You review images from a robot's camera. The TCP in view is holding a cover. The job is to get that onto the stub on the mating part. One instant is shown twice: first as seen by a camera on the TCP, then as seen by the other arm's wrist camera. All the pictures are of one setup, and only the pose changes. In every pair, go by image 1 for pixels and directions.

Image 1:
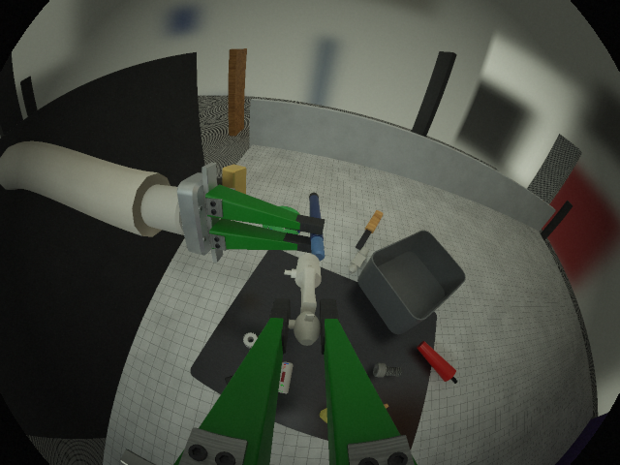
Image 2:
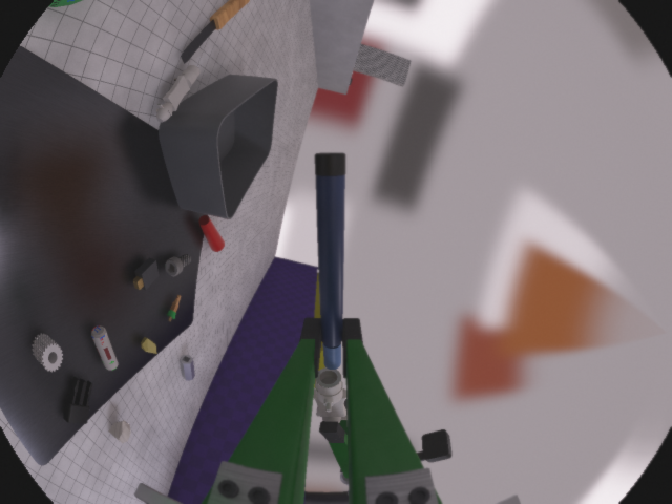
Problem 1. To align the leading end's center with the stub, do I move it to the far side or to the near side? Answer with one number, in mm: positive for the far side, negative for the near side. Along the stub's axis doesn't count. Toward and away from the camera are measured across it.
-1.1

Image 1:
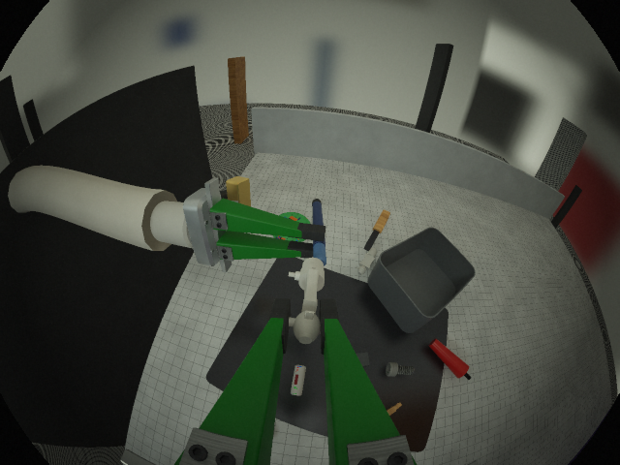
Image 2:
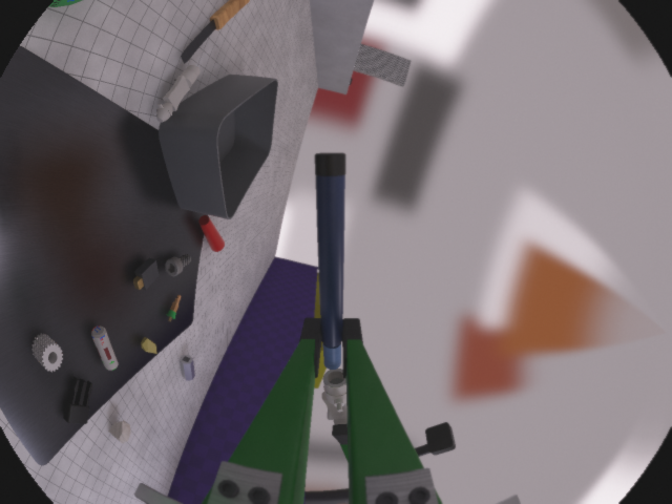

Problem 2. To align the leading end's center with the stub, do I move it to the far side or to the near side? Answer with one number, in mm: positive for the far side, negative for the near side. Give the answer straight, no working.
2.8

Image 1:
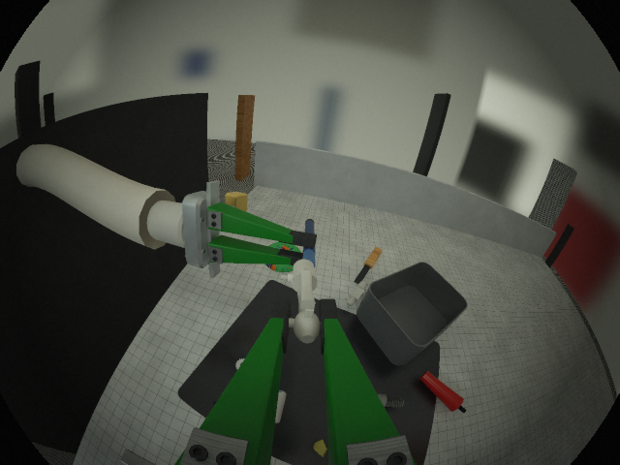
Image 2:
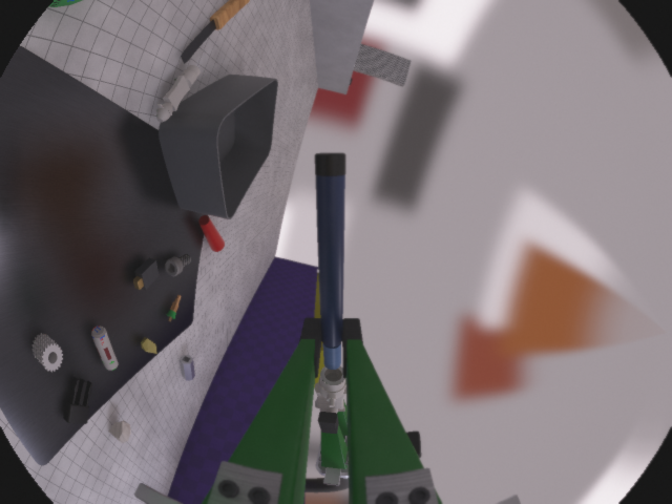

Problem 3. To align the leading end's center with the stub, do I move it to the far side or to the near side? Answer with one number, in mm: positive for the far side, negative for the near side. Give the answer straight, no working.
0.9

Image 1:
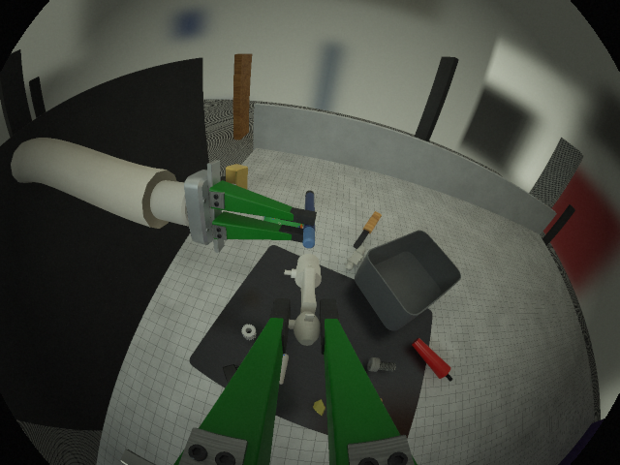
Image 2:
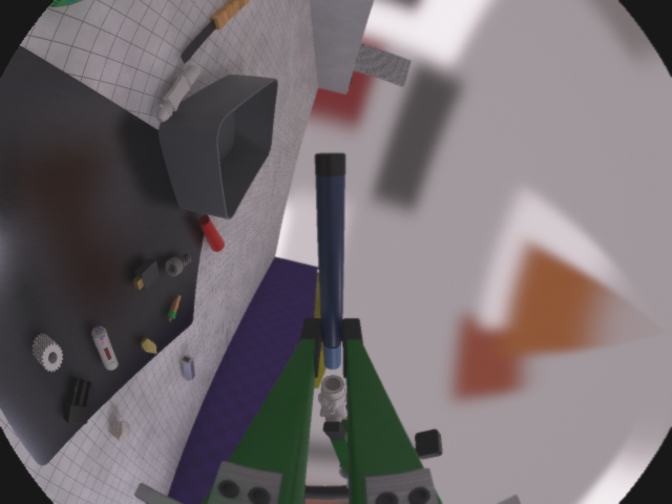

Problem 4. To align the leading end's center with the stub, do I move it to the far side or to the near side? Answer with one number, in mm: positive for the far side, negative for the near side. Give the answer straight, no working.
0.0

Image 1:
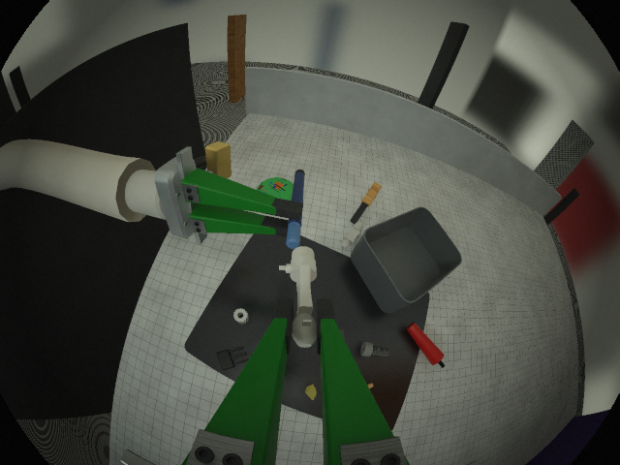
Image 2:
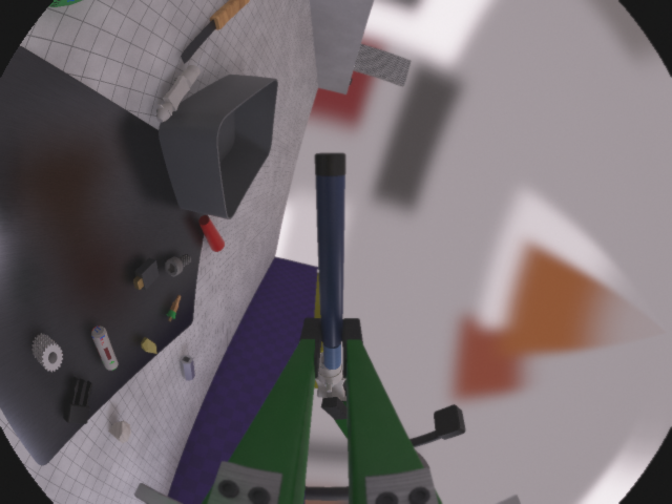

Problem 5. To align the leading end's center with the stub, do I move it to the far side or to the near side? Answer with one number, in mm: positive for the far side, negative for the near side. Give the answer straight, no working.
-2.9

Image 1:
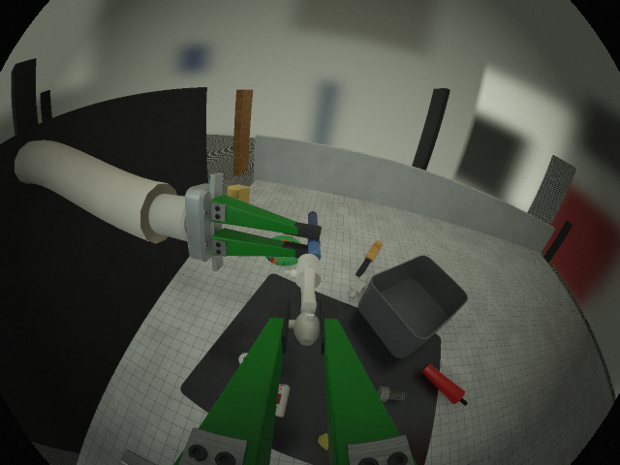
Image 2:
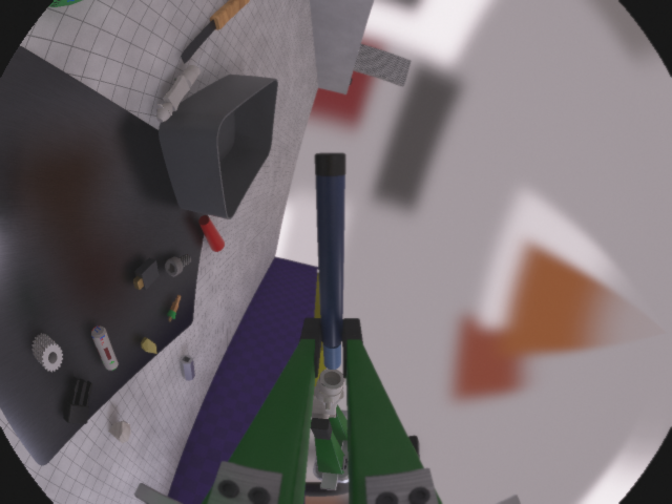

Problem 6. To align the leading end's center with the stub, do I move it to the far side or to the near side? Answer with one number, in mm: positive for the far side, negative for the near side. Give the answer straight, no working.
0.7
